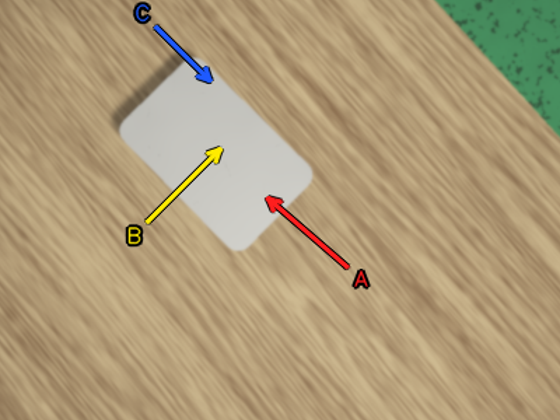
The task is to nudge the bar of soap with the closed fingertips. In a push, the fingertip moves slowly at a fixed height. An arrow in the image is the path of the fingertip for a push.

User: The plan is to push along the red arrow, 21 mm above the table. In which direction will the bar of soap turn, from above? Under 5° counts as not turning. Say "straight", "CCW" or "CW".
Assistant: straight
